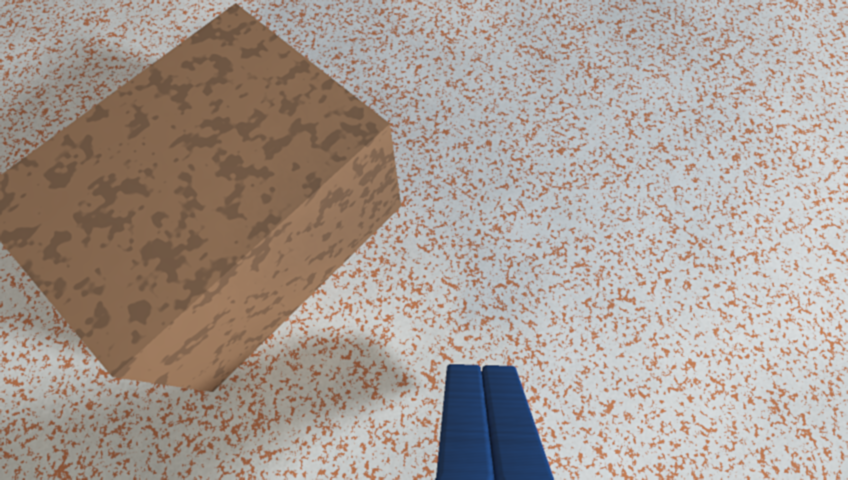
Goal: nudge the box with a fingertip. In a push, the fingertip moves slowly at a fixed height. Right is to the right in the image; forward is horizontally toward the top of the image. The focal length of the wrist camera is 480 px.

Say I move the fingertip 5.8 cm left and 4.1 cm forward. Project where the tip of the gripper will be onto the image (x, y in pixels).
[232, 209]

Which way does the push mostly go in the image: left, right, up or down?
left

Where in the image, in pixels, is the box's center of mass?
[223, 203]

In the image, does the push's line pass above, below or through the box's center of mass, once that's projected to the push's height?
Through it

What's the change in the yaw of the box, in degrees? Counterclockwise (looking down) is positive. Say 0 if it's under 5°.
0
